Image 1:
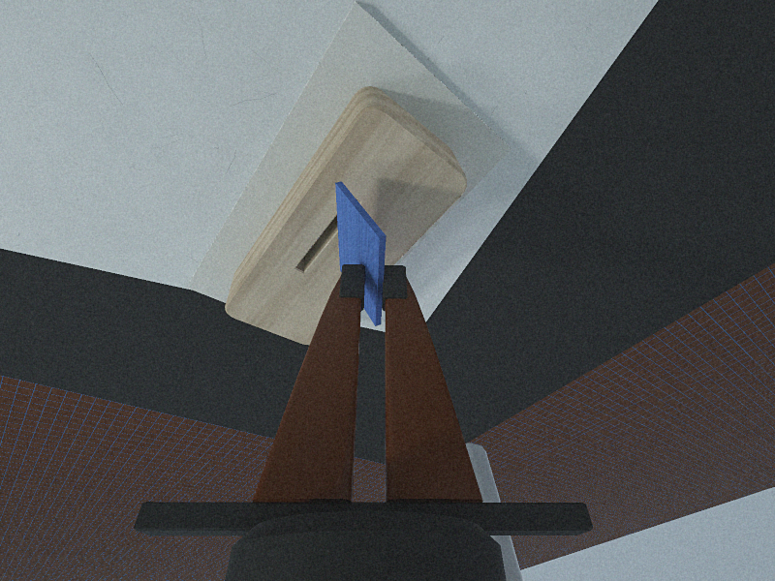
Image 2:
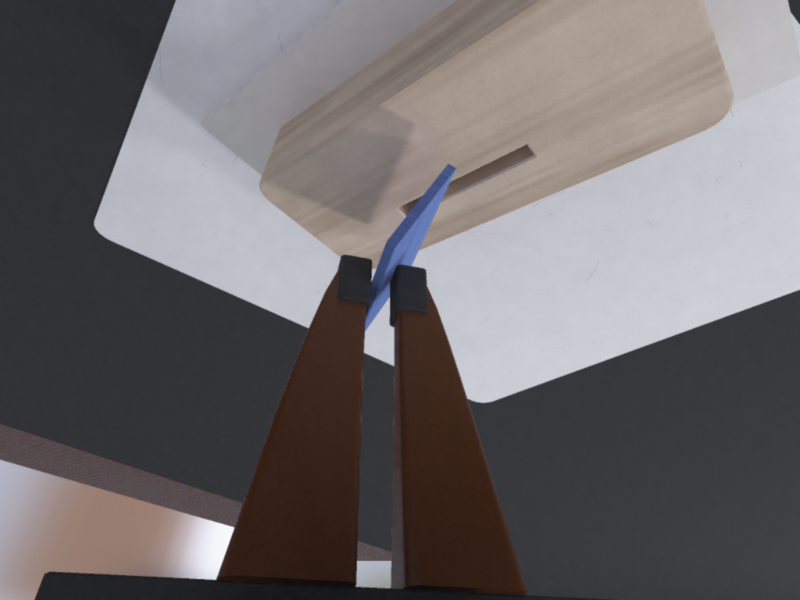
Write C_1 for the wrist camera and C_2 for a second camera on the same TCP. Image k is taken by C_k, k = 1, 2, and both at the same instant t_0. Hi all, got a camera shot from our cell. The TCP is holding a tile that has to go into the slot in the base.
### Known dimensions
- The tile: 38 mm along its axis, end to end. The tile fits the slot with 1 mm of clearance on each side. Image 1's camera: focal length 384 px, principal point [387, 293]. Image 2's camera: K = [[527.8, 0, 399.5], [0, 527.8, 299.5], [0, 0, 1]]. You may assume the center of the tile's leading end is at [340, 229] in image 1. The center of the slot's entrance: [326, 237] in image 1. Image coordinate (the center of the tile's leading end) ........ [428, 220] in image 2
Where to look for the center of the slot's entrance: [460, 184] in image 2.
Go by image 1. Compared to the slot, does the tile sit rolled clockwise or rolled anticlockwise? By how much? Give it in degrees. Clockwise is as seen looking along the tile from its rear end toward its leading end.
37° anticlockwise
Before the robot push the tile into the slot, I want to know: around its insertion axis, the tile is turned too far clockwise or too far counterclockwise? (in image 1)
Too far counterclockwise
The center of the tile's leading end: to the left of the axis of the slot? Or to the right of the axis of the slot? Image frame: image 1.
Right
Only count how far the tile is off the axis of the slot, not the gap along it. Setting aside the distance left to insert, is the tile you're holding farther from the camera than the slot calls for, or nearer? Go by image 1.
Nearer
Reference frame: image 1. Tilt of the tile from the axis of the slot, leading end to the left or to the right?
Left
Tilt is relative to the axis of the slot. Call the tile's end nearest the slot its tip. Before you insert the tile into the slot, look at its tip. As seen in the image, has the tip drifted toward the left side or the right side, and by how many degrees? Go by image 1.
The left side, 22 degrees
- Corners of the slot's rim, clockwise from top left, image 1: [351, 196], [360, 202], [303, 272], [295, 268]
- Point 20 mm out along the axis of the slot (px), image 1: [325, 264]
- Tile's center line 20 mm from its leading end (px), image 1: [360, 257]
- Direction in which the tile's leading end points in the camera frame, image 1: [-0.46, -0.65, 0.60]
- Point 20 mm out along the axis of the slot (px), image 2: [457, 232]
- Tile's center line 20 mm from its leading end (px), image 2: [399, 258]
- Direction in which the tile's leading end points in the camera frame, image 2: [0.45, -0.65, 0.61]
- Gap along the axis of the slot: 9 mm
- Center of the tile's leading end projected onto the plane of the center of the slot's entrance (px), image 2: [430, 200]
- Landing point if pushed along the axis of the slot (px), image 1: [340, 218]
